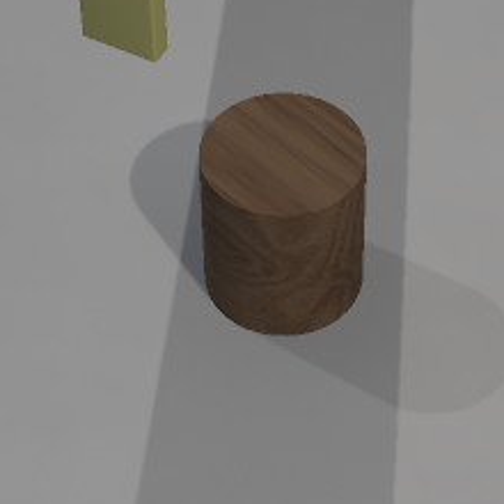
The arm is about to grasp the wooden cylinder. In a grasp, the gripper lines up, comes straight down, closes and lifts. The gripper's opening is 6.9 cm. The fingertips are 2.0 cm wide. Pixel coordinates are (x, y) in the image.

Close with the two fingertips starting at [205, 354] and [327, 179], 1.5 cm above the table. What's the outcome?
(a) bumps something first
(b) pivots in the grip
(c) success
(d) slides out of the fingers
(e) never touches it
c
